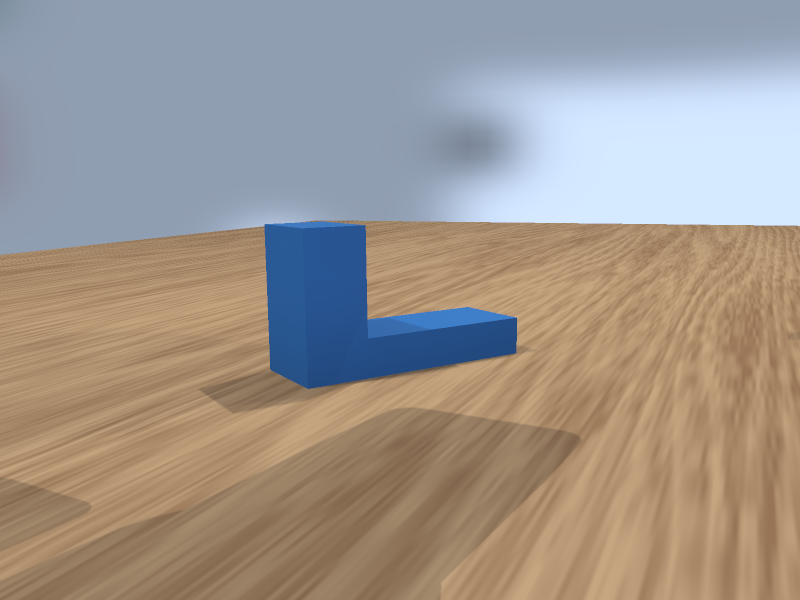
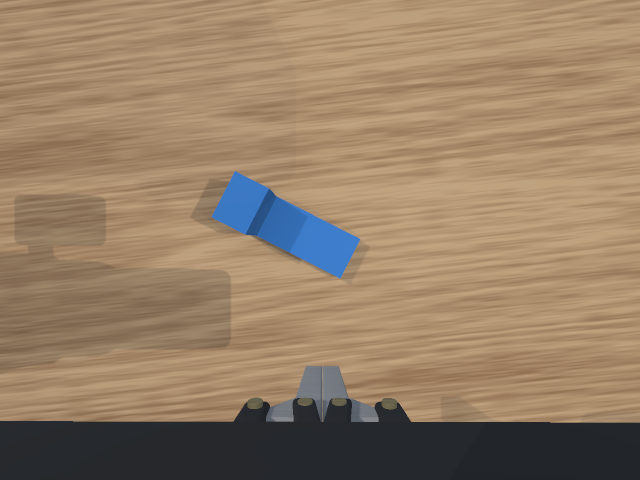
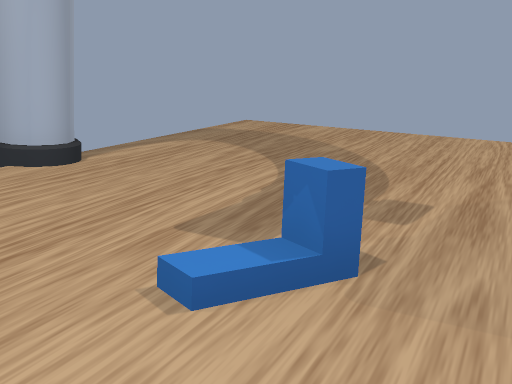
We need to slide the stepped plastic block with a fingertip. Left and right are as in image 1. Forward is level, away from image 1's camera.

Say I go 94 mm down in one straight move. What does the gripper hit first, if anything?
Nothing
